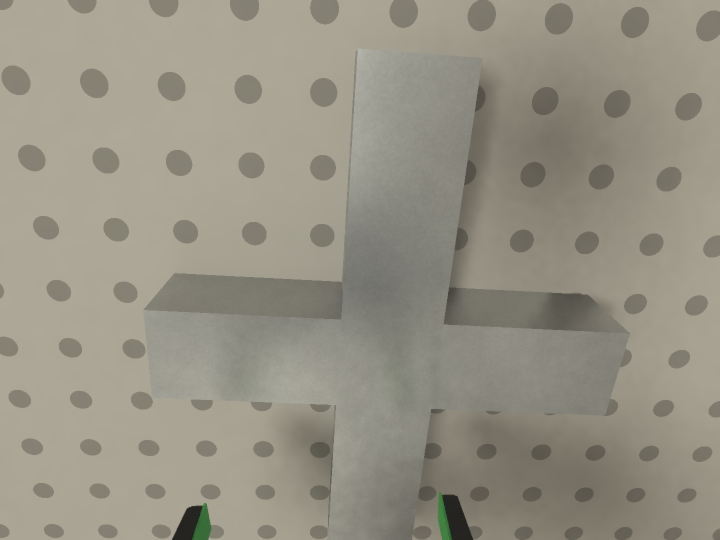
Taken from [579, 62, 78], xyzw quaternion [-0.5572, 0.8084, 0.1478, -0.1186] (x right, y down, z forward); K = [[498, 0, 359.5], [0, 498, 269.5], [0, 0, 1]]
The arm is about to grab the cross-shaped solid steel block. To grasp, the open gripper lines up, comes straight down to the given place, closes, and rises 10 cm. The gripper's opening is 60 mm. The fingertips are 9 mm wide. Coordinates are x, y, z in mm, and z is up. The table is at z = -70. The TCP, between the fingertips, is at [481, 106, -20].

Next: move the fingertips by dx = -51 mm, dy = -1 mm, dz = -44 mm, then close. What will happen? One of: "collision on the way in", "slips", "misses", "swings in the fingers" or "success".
swings in the fingers
